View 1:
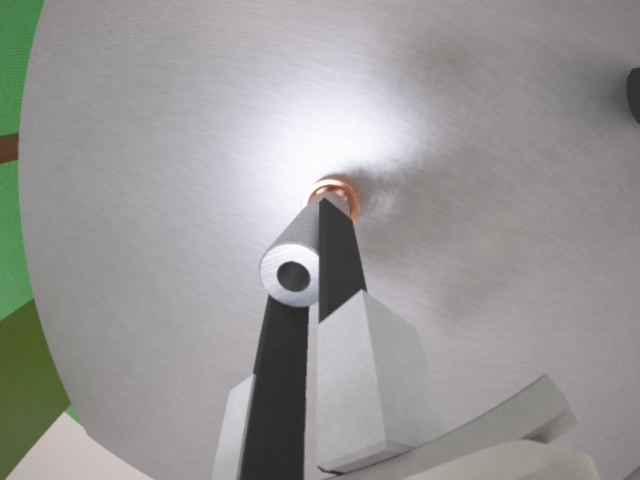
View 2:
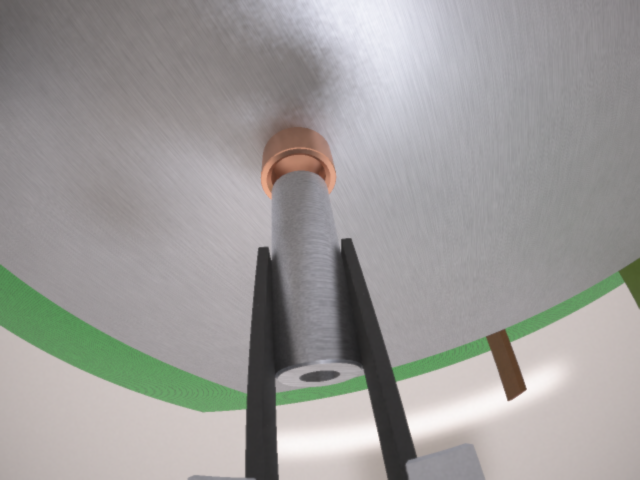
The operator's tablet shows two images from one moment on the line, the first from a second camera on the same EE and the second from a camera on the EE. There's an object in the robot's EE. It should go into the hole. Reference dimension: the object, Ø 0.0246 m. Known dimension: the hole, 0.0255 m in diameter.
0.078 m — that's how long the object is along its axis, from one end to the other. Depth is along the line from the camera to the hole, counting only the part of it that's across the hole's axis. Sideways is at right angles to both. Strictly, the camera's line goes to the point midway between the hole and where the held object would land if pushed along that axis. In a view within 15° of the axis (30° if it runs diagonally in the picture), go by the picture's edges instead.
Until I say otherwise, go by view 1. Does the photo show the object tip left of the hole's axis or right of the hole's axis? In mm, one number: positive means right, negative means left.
0
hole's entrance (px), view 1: (330, 208)
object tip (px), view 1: (328, 212)
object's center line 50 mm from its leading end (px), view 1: (310, 245)
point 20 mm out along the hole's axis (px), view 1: (325, 217)
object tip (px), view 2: (299, 193)
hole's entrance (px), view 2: (298, 180)
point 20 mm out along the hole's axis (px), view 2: (301, 209)
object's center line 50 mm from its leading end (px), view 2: (310, 292)
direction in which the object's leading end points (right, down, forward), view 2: [-0.11, -0.74, 0.66]
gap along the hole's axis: 10 mm
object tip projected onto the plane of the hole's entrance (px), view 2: (298, 180)
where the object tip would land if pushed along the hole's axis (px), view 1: (330, 208)
